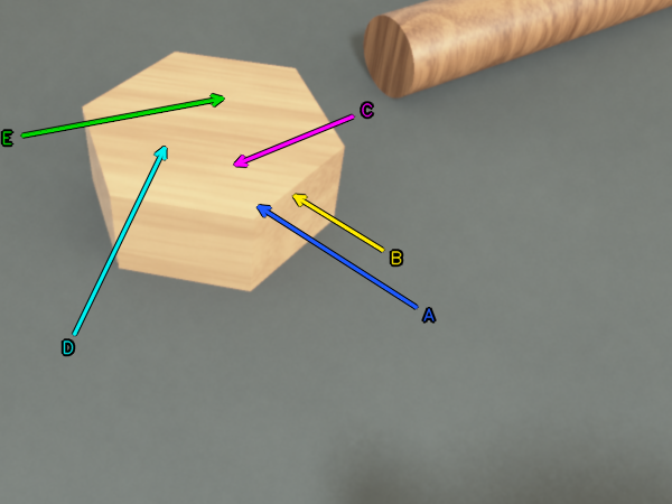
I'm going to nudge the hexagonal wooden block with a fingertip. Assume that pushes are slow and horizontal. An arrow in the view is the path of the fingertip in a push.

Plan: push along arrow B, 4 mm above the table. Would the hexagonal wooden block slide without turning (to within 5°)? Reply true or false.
false
